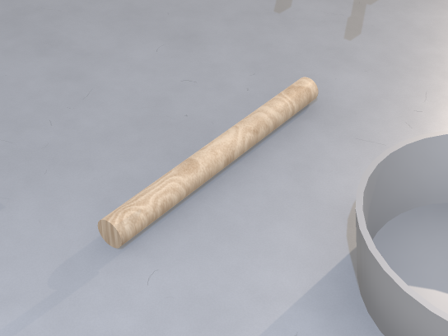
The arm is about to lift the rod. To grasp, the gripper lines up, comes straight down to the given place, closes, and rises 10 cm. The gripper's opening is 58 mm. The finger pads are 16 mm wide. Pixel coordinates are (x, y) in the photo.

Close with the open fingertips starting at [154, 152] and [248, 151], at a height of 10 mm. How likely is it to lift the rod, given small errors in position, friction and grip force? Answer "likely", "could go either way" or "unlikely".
could go either way
